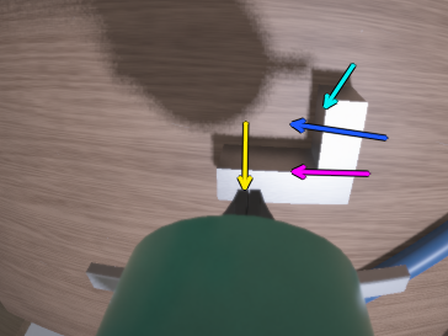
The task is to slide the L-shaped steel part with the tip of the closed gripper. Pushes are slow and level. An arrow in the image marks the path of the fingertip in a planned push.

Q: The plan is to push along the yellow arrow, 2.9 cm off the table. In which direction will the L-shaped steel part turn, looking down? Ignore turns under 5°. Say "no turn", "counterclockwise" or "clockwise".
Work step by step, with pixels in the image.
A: The push goes from (245, 123) to (244, 187).
In the image, it goes mostly down.
The center of mass is at (302, 158). Projected to the push's height, it's at (303, 167).
The push's line passes left of the center of mass.
Pushing down, left of the center of mass, turns it counterclockwise.
Answer: counterclockwise
